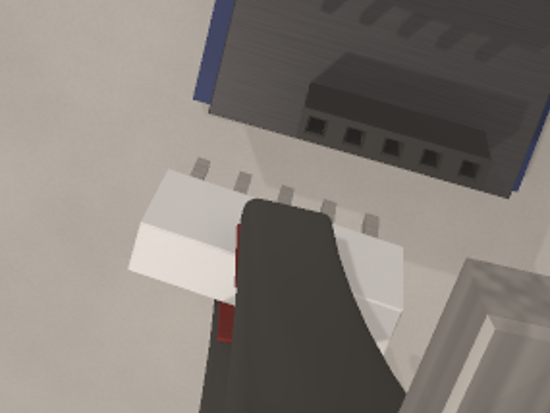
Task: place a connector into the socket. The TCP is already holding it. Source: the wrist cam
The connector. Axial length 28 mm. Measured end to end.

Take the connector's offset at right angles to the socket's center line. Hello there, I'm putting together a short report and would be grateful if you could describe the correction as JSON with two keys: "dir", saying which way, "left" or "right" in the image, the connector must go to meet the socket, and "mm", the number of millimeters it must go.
{"dir": "right", "mm": 19}

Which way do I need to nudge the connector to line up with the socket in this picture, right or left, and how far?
Right, 19 mm

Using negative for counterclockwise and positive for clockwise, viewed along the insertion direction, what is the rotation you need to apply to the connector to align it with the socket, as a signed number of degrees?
-2°
